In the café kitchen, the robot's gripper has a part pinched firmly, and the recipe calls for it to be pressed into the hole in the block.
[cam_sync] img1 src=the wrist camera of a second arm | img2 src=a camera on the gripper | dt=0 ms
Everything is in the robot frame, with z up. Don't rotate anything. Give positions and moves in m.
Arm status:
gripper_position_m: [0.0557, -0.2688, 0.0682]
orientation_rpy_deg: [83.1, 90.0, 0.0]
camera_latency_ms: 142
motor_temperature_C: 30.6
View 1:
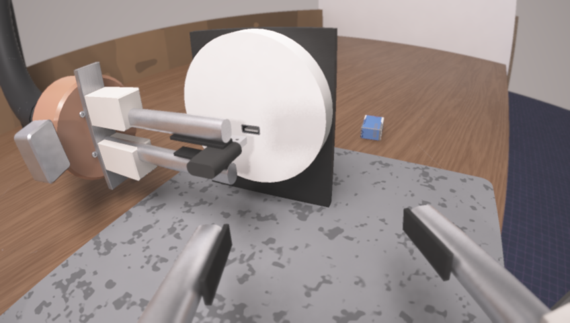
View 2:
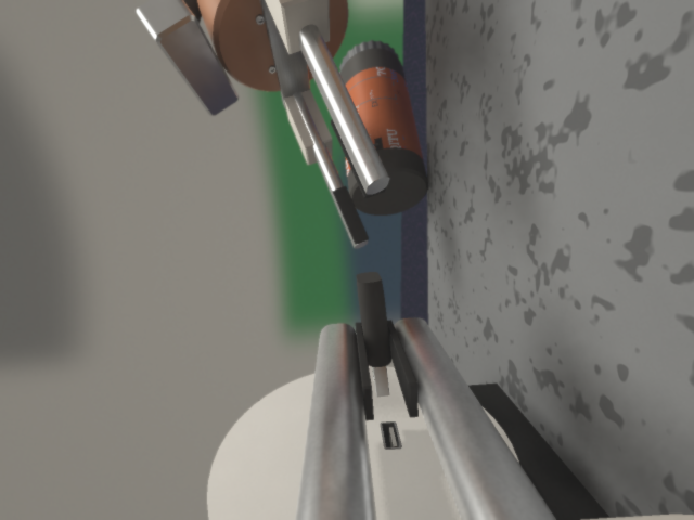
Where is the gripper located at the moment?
[0.0557, -0.2688, 0.0682]

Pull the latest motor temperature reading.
30.6 C

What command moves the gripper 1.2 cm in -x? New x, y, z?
[0.0437, -0.2688, 0.0682]
